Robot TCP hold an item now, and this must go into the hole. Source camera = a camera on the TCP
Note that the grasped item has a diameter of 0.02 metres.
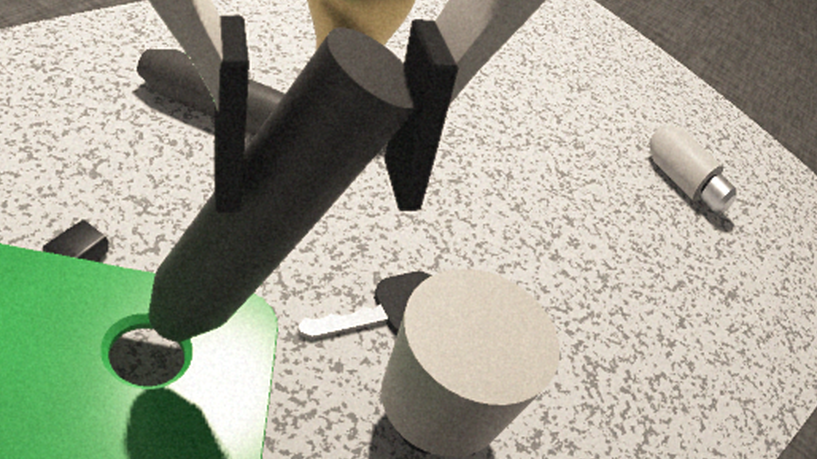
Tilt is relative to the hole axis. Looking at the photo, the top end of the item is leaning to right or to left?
right
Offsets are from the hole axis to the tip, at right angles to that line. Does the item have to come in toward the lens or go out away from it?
out
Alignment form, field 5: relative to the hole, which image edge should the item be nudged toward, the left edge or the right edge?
Left edge
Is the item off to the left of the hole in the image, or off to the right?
It's off to the right.
